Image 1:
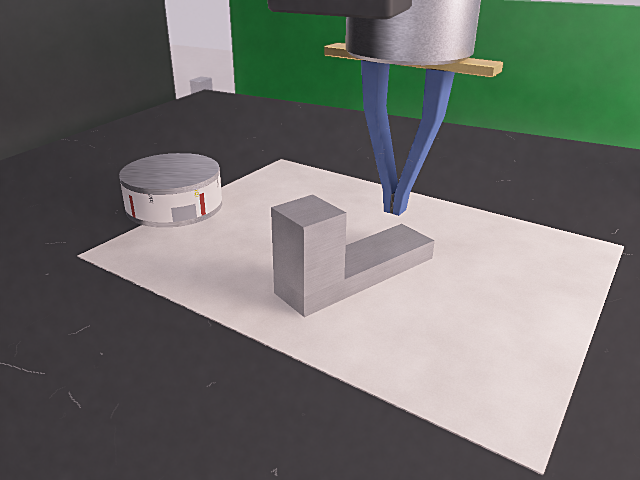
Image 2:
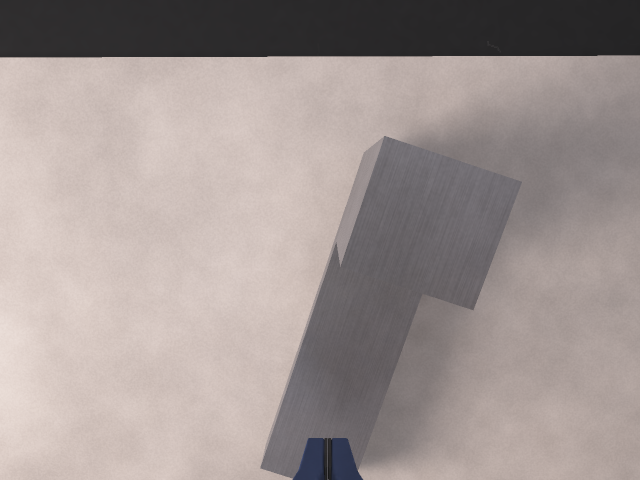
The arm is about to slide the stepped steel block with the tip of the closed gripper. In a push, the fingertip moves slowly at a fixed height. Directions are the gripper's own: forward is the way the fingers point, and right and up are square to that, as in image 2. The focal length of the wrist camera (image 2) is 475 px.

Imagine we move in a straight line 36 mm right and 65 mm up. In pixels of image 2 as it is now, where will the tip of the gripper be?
(451, 249)

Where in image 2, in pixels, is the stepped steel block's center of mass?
(378, 281)

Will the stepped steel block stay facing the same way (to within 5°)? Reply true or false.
false

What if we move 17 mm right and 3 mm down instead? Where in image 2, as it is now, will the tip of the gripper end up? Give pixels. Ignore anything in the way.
(381, 465)

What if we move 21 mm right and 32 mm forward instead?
(384, 408)

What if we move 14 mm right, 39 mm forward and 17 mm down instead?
(363, 440)
